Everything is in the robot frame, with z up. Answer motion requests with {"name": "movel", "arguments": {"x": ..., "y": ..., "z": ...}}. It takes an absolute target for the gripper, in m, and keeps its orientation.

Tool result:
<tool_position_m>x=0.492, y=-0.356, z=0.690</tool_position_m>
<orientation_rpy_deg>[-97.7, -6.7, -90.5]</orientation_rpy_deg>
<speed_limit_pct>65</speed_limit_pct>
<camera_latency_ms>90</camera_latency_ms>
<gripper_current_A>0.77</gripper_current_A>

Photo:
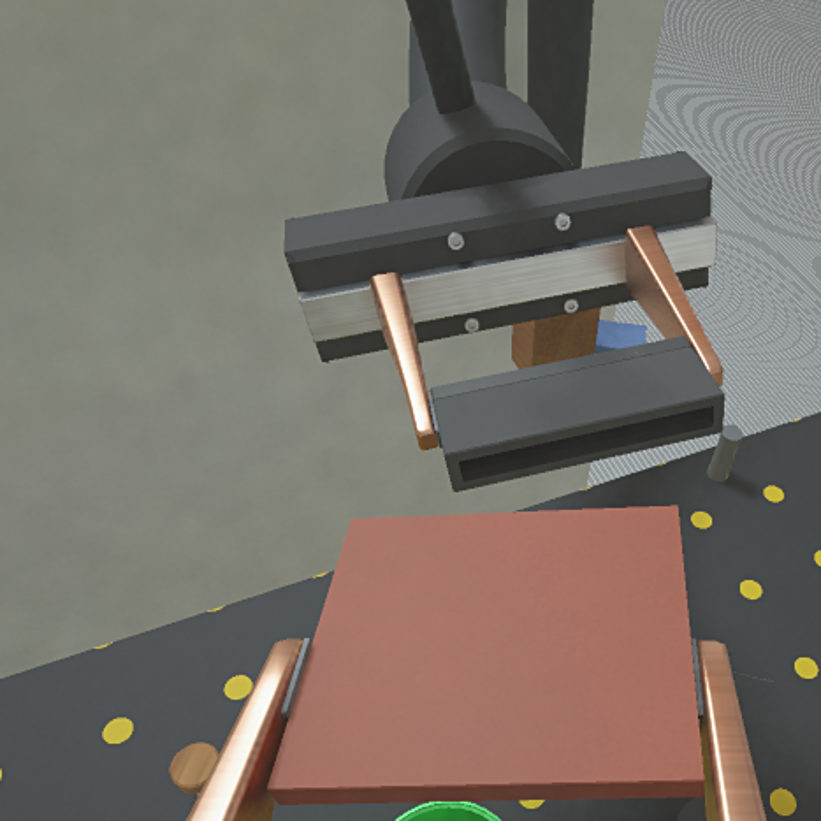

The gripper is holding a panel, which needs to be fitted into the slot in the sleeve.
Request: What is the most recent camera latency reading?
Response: 90 ms
